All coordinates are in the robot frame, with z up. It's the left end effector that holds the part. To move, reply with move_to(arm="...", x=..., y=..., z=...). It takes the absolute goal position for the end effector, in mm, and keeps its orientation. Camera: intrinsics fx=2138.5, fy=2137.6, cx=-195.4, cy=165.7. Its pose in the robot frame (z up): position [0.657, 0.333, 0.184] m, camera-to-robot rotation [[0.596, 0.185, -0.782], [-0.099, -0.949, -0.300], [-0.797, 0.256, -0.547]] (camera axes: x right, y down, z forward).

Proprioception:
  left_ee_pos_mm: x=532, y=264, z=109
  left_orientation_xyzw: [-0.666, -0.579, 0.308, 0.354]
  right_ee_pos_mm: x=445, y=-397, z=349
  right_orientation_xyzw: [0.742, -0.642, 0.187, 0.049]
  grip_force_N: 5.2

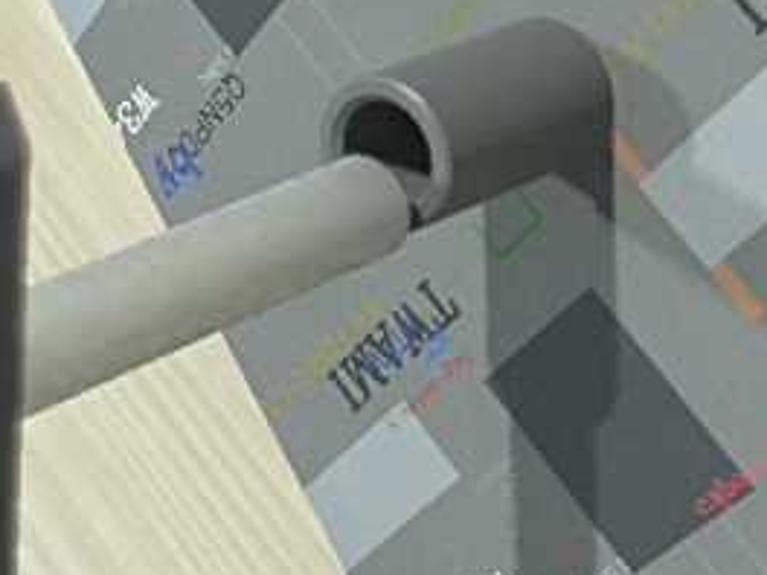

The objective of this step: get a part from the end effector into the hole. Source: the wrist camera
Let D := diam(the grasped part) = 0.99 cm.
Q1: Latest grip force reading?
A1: 5.2 N

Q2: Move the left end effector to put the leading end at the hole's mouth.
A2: move_to(arm="left", x=532, y=268, z=107)
